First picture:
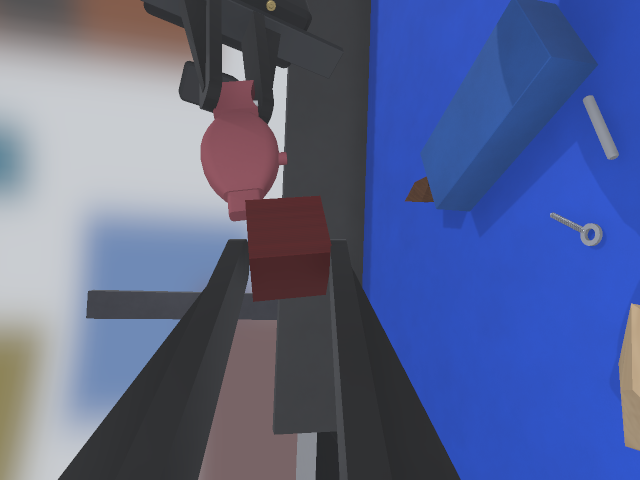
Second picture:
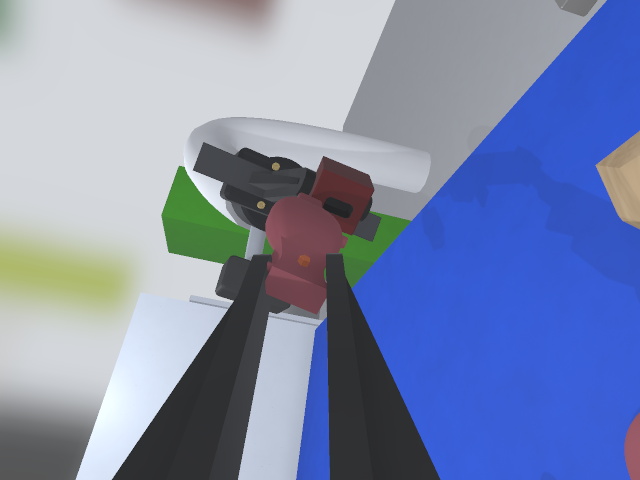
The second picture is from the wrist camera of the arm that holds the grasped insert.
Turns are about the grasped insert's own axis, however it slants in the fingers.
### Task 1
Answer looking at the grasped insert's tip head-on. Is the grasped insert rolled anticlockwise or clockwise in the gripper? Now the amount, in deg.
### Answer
anticlockwise, 26 degrees
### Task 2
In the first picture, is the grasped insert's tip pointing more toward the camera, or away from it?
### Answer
toward
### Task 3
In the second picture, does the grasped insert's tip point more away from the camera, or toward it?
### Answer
away
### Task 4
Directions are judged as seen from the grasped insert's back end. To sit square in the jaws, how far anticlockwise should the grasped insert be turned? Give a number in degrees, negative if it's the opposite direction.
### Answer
26
